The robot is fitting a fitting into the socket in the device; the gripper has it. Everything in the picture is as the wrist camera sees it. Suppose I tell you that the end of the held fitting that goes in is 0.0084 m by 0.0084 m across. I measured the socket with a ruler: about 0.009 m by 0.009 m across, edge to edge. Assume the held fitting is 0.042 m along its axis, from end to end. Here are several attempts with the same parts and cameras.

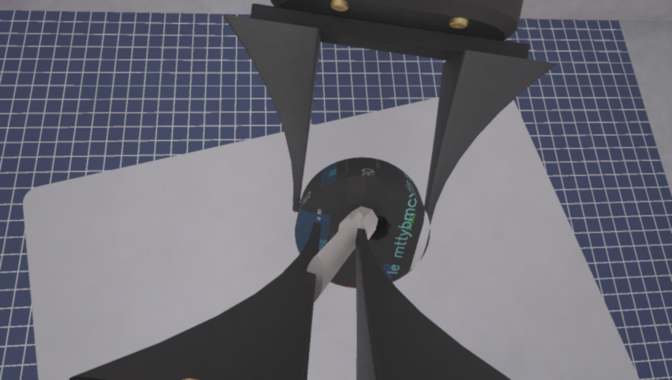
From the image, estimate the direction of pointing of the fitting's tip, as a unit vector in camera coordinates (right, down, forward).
[0.33, -0.26, 0.91]

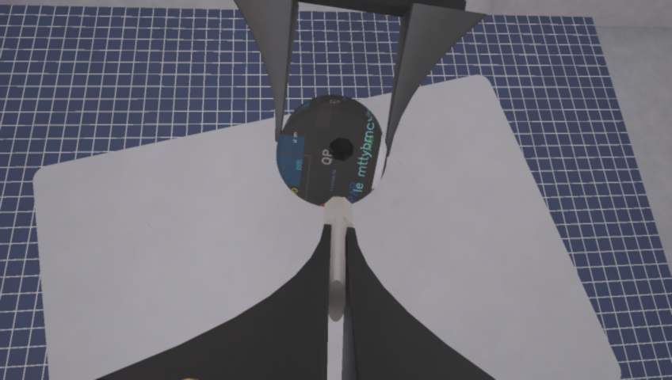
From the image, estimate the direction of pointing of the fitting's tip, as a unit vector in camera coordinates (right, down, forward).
[0.03, -0.45, 0.89]

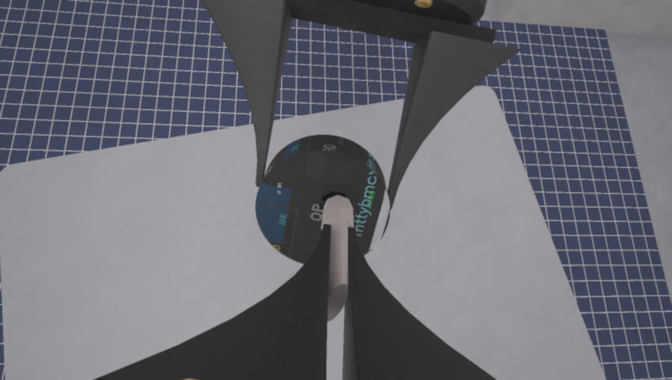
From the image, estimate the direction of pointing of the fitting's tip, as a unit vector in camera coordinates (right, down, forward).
[0.03, -0.47, 0.88]

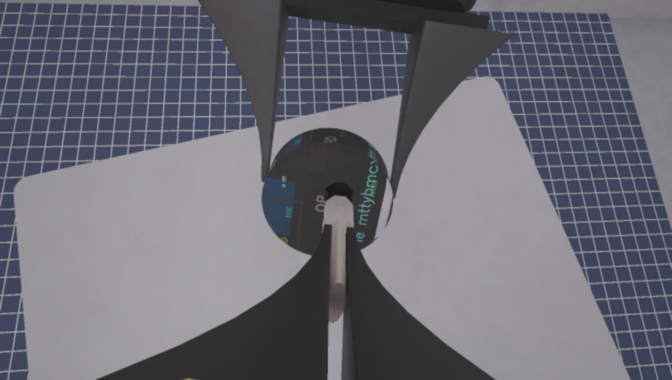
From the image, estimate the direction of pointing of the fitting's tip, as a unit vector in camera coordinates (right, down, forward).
[0.03, -0.47, 0.88]

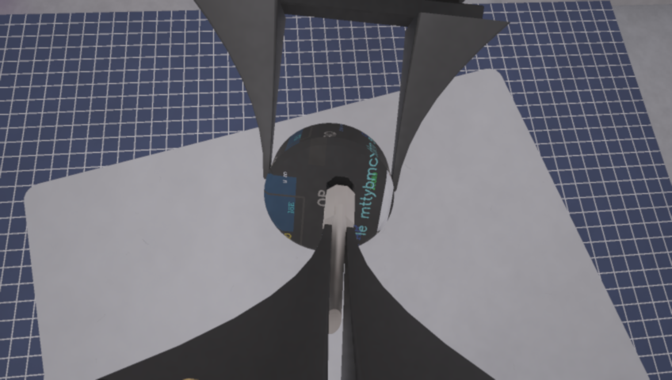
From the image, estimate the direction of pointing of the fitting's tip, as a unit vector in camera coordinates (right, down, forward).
[0.06, -0.69, 0.72]

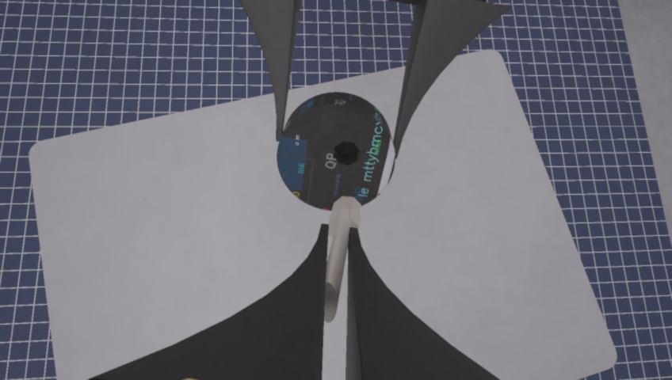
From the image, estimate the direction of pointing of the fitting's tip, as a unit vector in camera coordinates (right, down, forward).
[0.14, -0.46, 0.88]

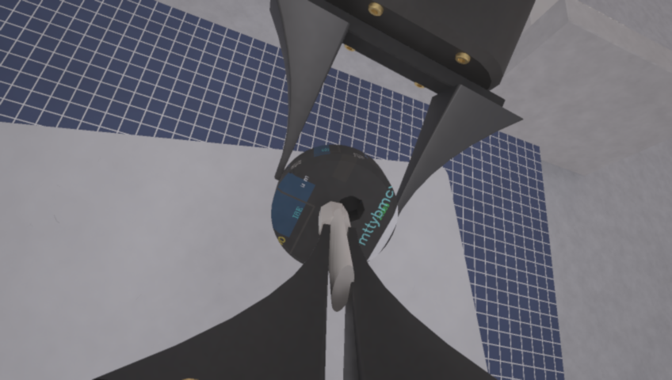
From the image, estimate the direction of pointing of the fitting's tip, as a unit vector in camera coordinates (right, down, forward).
[-0.04, -0.33, 0.94]

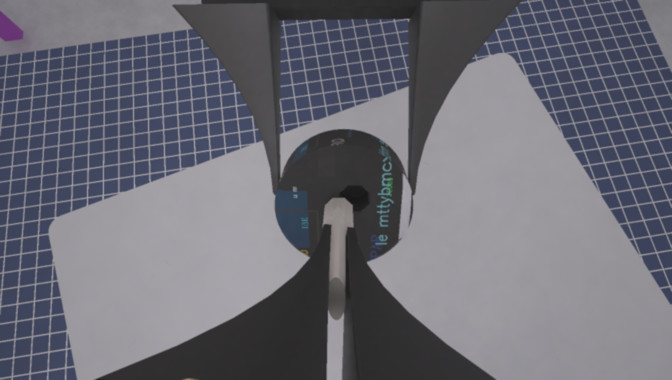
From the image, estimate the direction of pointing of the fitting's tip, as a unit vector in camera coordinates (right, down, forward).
[0.03, -0.43, 0.90]
